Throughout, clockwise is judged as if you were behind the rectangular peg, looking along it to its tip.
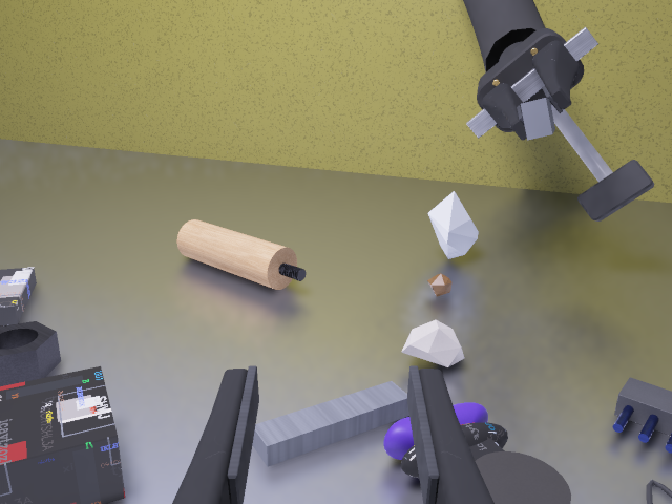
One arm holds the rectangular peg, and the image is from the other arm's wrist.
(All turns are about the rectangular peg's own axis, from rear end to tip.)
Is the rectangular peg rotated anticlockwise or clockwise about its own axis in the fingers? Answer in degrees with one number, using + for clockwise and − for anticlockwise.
-25
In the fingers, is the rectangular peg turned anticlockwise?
Yes
